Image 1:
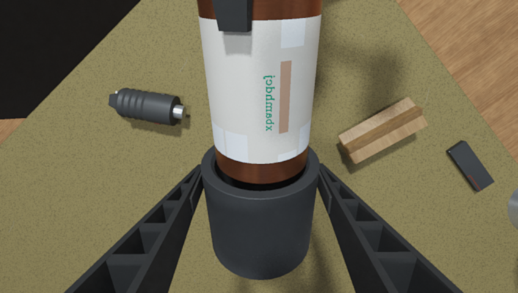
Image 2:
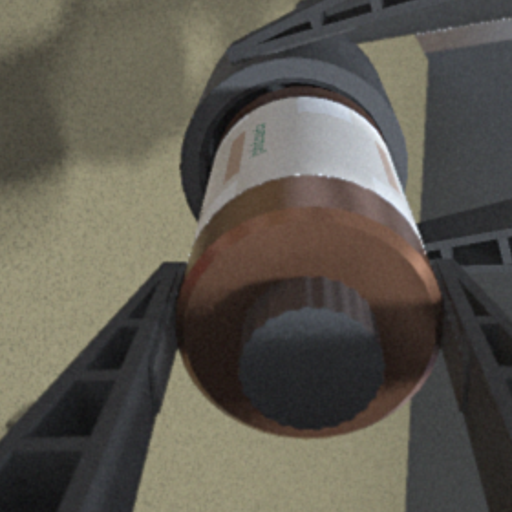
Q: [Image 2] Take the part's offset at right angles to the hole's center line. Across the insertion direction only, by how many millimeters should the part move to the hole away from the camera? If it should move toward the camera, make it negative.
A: +1.8 mm
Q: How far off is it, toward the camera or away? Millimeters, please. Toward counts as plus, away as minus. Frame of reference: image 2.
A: +1.8 mm
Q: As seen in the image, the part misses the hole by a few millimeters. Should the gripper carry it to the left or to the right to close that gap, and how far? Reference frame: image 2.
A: To the left, 2.5 mm
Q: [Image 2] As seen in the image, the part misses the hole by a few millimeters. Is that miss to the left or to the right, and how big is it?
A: To the right, 2.5 mm
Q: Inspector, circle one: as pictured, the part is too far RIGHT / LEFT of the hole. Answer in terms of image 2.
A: Right
